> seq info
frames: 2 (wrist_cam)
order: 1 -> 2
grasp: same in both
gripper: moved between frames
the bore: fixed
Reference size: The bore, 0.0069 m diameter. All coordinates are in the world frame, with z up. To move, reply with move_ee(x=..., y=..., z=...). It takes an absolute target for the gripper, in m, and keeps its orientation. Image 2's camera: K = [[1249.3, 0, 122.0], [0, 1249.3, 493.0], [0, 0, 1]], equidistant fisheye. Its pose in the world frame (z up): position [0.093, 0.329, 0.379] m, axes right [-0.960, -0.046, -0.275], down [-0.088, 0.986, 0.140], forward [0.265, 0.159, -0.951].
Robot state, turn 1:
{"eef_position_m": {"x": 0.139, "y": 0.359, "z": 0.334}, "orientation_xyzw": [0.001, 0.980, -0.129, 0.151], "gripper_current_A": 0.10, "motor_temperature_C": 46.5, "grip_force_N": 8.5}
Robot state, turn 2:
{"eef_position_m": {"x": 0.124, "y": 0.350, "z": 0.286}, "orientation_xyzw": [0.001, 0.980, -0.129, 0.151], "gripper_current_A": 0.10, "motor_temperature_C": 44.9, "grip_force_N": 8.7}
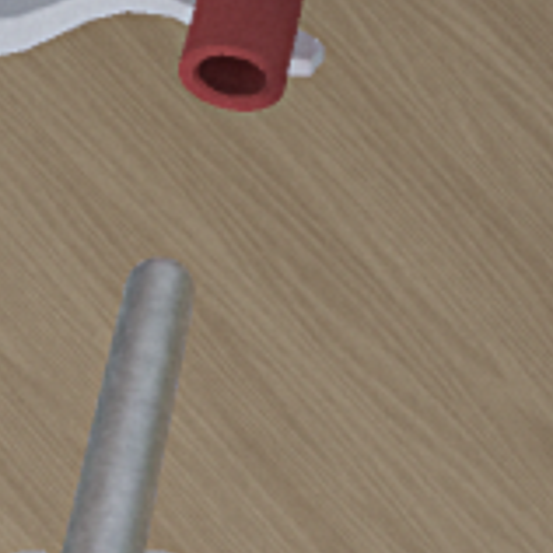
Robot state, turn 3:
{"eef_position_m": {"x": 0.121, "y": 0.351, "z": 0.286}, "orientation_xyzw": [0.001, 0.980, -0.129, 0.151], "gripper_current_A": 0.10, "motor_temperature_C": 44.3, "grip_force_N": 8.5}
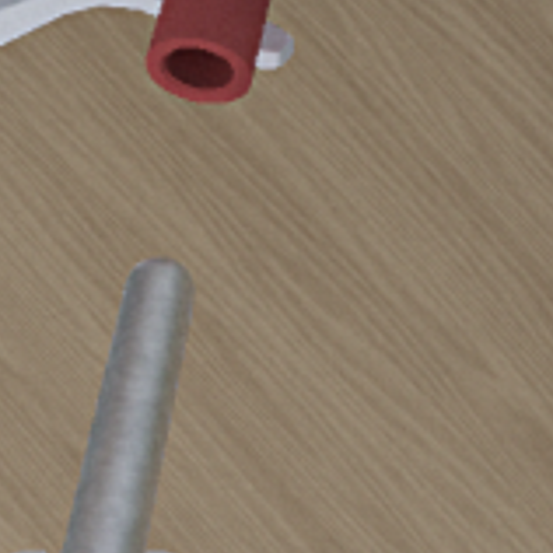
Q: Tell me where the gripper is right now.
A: {"x": 0.121, "y": 0.351, "z": 0.286}
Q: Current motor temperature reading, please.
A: 44.3 C
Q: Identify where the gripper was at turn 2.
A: {"x": 0.124, "y": 0.350, "z": 0.286}
